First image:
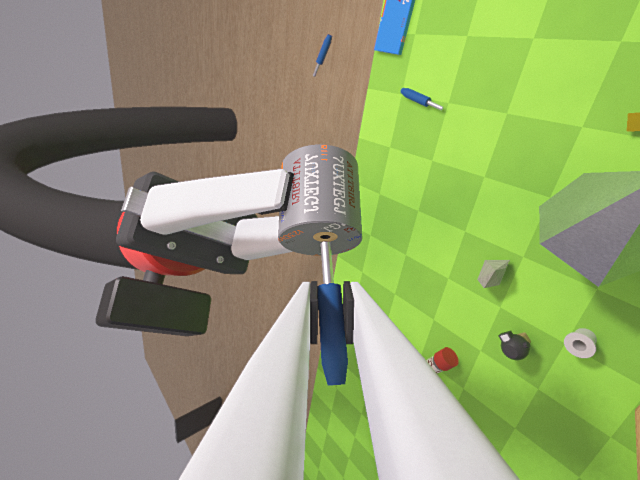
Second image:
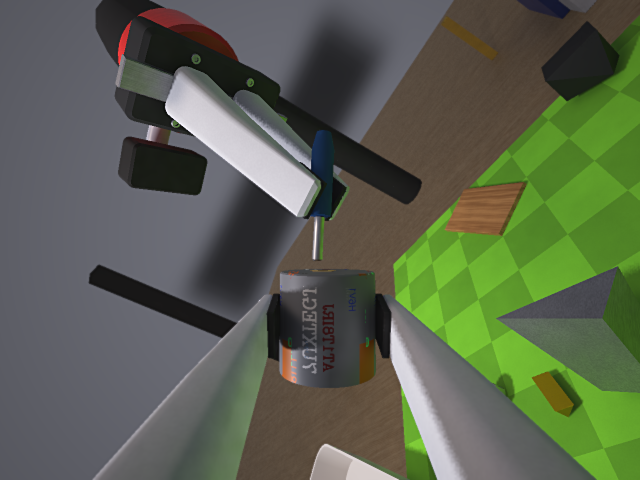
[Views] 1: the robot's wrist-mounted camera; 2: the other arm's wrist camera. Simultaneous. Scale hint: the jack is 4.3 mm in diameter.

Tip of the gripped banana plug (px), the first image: [325, 242]
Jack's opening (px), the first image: [325, 236]
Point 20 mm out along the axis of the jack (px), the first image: [325, 284]
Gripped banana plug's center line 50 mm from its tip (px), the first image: [336, 378]
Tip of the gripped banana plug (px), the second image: [317, 260]
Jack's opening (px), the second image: [322, 270]
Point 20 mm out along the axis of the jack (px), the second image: [322, 219]
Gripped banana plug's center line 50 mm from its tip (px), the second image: [323, 137]
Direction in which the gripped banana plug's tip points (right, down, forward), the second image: [-0.05, 1.00, -0.07]
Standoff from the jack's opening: 3.7 mm
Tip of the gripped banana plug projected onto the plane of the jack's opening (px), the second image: [317, 270]
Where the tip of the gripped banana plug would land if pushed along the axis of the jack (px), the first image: [325, 233]
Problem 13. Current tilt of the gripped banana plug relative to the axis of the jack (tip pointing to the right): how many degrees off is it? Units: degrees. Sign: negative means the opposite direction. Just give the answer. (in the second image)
-3
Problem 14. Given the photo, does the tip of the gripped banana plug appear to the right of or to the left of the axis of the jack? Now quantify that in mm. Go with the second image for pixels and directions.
Left, 2.3 mm
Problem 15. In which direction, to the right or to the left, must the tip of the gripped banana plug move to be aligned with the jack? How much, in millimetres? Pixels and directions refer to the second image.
Right, 2.3 mm
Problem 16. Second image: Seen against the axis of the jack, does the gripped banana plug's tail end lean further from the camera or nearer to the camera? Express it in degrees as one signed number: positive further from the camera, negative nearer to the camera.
2
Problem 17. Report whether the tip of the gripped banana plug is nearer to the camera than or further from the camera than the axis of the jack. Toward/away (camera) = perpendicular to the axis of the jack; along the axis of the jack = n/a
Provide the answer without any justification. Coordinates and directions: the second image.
Further
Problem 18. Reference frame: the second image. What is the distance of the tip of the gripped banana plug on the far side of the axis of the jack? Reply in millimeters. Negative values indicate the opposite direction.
2.0
